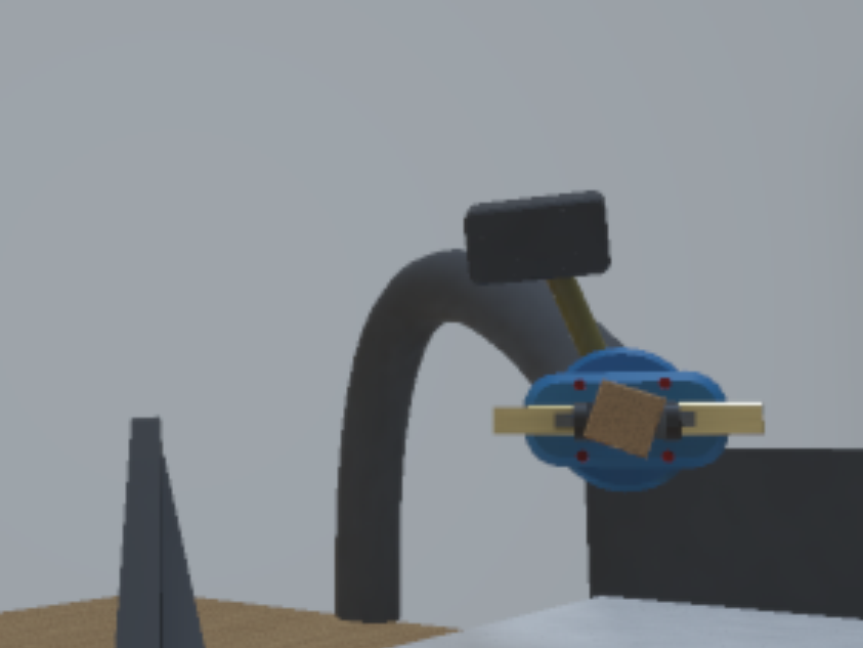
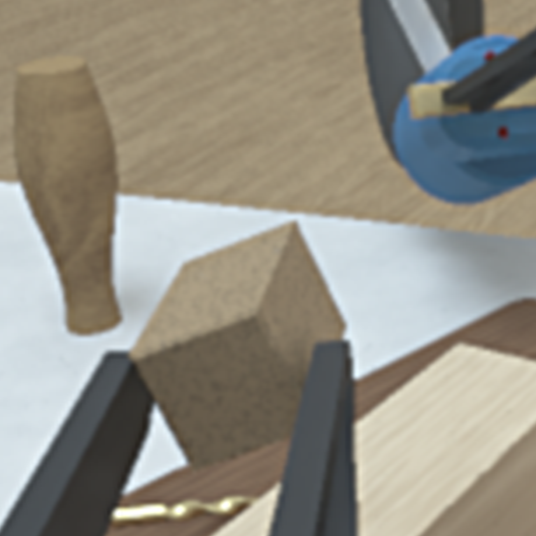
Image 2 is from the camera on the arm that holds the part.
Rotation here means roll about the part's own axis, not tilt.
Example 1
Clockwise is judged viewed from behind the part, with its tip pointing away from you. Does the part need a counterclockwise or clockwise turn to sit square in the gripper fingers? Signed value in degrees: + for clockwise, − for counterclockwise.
+20
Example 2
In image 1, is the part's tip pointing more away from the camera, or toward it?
toward
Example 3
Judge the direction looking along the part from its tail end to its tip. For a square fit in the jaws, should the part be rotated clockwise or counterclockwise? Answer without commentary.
clockwise
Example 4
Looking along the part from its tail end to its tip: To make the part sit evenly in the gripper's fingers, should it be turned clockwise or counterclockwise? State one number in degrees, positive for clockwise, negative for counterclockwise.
+20
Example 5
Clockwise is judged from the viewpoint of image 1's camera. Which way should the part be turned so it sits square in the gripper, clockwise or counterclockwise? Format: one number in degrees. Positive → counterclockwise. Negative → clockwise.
+20
